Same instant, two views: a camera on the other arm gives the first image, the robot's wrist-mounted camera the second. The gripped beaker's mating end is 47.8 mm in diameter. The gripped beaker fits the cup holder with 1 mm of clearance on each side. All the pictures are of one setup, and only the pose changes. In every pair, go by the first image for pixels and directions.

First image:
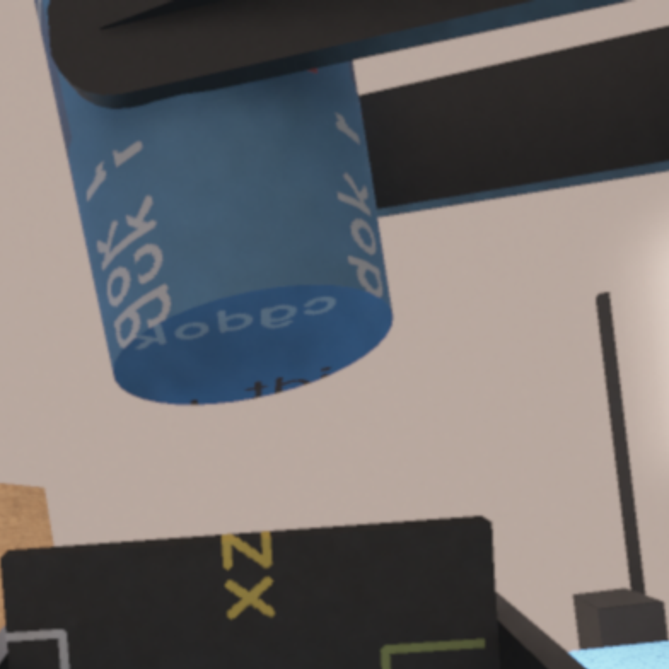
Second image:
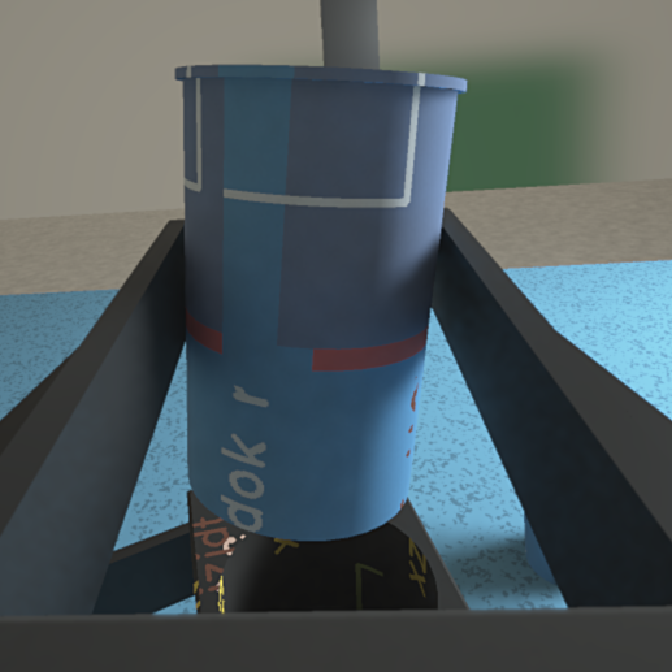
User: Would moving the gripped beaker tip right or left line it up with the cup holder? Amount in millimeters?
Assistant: 1 mm right

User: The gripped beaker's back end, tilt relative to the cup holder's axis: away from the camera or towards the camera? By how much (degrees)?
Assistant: 7 degrees away
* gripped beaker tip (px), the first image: (252, 354)
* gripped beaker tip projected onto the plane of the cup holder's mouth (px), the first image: (264, 536)

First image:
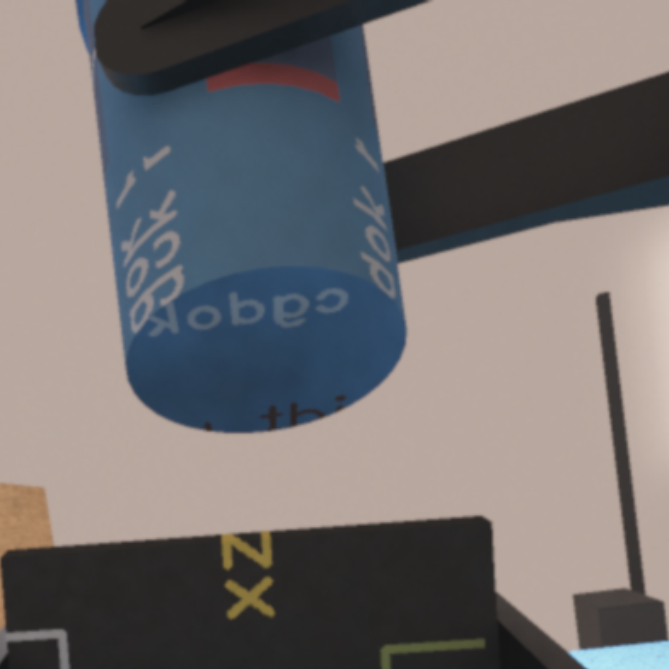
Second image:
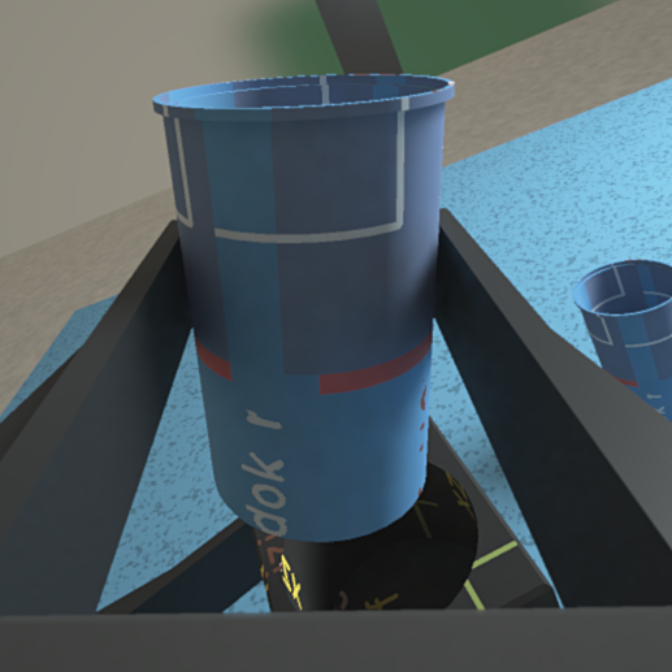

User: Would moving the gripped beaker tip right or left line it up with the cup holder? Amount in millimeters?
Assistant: 1 mm left

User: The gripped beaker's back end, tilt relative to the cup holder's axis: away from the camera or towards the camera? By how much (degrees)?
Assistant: 20 degrees away
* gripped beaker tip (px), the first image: (265, 362)
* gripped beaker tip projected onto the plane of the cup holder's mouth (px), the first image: (277, 535)

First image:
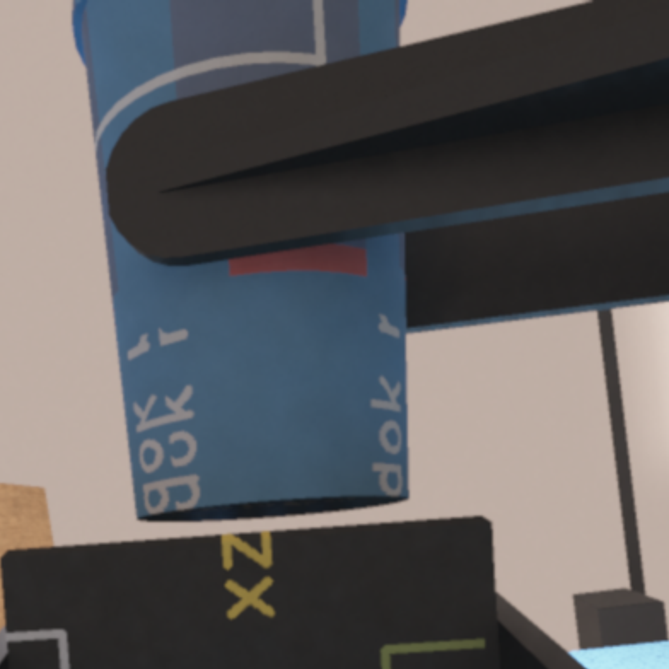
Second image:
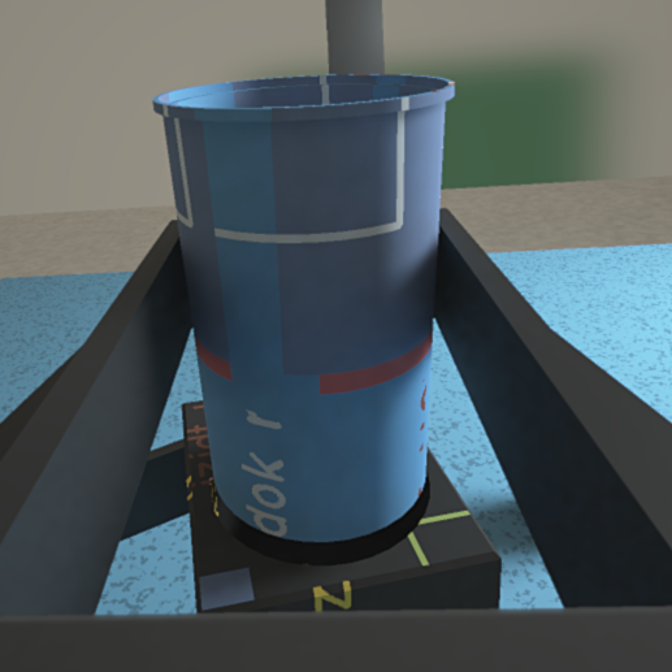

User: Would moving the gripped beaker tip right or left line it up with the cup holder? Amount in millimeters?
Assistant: 0 mm

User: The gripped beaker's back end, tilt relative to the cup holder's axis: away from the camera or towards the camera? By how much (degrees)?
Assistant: 0 degrees
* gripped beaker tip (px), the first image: (271, 510)
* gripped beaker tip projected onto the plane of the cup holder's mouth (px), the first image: (272, 536)
